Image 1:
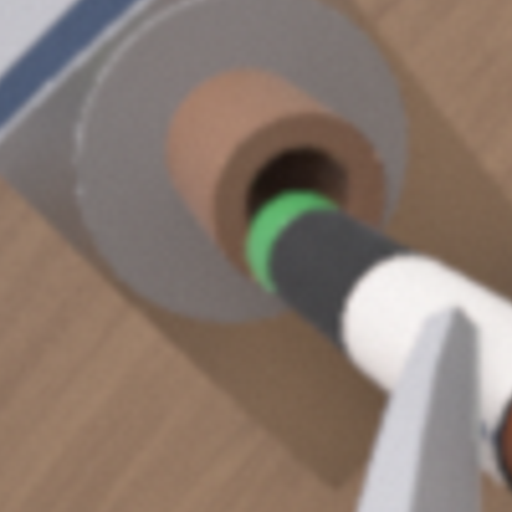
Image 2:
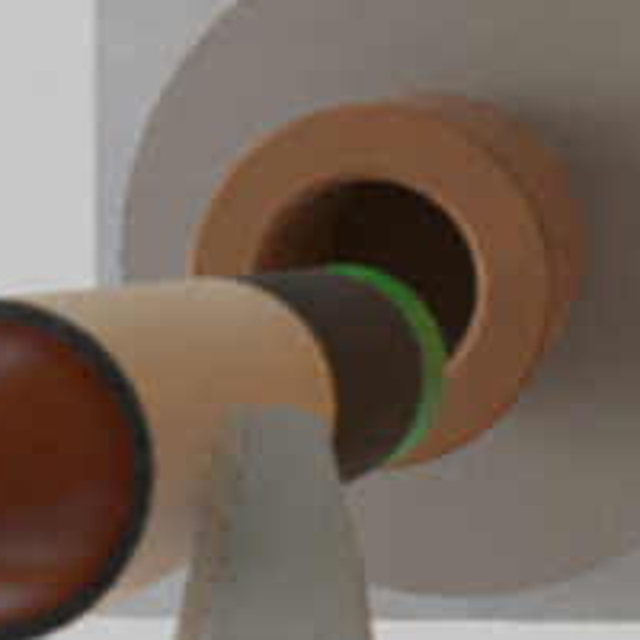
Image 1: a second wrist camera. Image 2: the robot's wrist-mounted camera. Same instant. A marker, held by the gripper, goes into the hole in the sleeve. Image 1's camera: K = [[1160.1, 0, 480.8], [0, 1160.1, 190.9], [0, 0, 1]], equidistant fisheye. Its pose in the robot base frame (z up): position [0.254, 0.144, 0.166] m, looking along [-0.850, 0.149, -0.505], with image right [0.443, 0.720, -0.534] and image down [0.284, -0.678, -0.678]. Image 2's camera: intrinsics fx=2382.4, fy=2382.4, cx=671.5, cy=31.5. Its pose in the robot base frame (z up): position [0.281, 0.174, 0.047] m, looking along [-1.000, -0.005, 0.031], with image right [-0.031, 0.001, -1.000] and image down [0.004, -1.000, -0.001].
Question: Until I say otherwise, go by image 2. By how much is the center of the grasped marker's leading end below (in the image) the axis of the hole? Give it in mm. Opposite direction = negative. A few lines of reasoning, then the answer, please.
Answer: Leading end at (345, 369), hole at (369, 288)
Gap along the axis ≈ 11.1 mm
Pushed straight in, it lands at (366, 351)
Its miss has a component of 63.2 px toward the bottom of the picture
Scale that way ≈ 11.24 px/mm
Offset = 63.2 / 11.24 = 5.6 mm
=> 5.6
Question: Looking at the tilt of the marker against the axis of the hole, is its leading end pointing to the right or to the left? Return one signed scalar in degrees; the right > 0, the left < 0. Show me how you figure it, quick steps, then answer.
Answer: Leading end at (345, 369)
50 mm back along its center line: (176, 418)
If it were straight, that would be at (213, 484)
The difference has a component of 38.4 px to the left
At about 15.68 px/mm, that's 38.4 / 15.68 = 2.4 mm
Its tail end leans asin(2.4 / 50) = 3° that way, so its leading end points to the right
=> 3
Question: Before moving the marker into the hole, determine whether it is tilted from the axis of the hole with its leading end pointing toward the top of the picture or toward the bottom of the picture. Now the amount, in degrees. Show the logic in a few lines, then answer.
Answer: Leading end at (345, 369)
50 mm back along its center line: (176, 418)
If it were straight, that would be at (213, 484)
The difference has a component of 66.0 px toward the top of the picture
At about 15.78 px/mm, that's 66.0 / 15.78 = 4.2 mm
Its tail end leans asin(4.2 / 50) = 5° that way, so its leading end points toward the bottom of the picture
=> down, 5°
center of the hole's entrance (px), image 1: (301, 202)
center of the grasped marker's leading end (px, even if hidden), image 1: (296, 244)
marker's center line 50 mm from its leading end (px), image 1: (427, 335)
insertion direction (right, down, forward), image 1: [-0.44, -0.28, 0.85]
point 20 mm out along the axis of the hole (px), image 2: (329, 315)
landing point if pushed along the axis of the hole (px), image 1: (276, 223)
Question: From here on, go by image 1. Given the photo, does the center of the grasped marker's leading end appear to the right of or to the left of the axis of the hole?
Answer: left
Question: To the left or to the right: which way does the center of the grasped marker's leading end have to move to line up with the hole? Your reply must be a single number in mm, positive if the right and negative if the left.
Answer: 4.6
